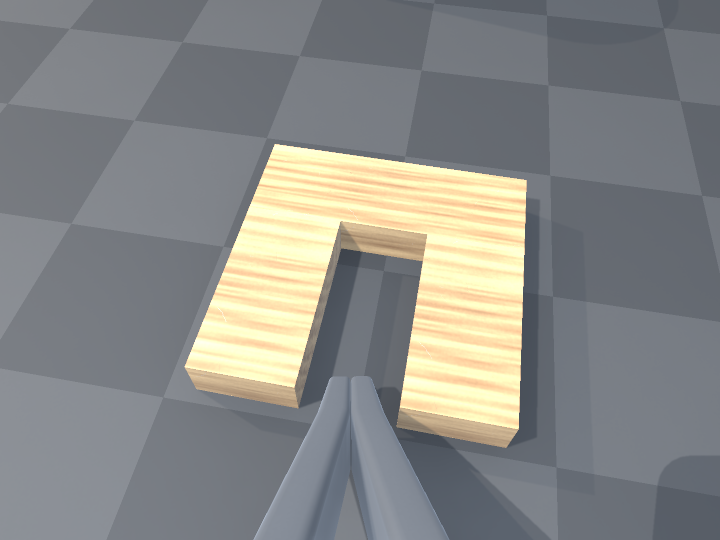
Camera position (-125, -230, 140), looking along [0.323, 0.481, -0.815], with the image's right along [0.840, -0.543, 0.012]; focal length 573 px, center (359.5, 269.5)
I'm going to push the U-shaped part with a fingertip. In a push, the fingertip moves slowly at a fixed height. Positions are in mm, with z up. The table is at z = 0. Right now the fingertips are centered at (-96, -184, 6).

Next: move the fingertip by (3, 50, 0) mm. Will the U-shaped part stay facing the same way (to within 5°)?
No

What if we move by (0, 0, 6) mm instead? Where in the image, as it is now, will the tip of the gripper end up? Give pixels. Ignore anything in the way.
(350, 398)

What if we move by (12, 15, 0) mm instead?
(359, 337)

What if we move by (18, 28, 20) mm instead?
(351, 251)

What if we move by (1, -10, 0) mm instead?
(375, 438)
